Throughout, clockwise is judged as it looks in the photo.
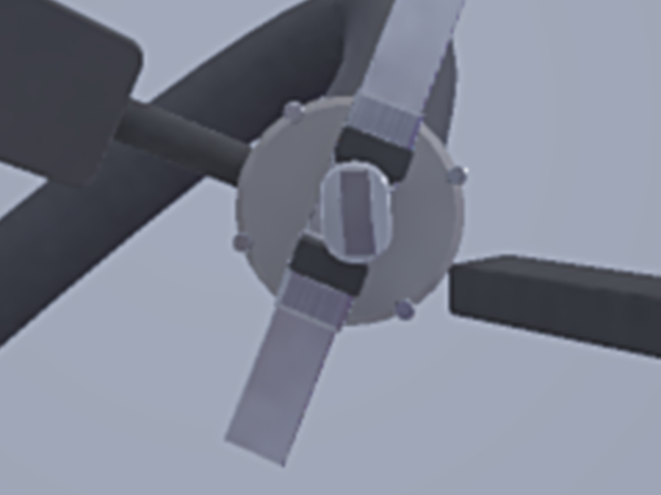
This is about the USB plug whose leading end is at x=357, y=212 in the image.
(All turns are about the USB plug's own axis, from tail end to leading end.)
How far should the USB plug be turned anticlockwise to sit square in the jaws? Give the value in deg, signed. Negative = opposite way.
-24.7
